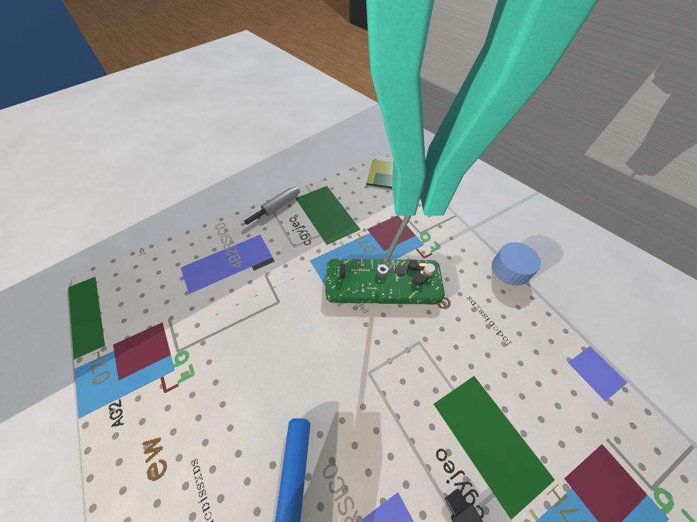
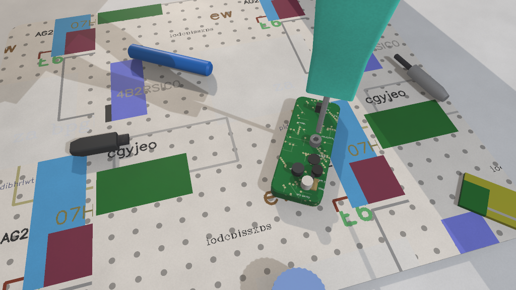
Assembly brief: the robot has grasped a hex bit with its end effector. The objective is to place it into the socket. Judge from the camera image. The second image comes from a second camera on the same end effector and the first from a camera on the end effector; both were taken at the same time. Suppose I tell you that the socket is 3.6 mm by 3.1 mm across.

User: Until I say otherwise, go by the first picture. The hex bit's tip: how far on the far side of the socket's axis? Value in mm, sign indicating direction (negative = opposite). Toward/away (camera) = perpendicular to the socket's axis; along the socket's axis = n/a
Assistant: 0.3
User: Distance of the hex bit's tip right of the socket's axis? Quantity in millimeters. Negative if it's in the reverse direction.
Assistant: 0.8
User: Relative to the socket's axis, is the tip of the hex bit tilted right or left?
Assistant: Left
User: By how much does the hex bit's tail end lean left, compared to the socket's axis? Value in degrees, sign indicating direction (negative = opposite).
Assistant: -10
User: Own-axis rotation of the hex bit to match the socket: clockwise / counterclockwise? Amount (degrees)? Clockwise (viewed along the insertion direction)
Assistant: Hard to tell from this view: probably between 12° clockwise and 37° counterclockwise. I'd look again from closer, or from another side.
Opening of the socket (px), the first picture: (382, 268)
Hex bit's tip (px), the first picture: (385, 260)
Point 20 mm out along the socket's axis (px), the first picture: (386, 251)
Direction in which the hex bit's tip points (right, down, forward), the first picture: [-0.17, 0.54, 0.82]
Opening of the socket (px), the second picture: (315, 138)
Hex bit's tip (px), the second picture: (318, 131)
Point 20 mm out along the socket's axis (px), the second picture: (321, 118)
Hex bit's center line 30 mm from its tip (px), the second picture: (324, 104)
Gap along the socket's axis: 9.4 mm
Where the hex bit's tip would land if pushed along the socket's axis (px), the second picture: (315, 140)
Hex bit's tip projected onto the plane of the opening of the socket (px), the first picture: (384, 268)
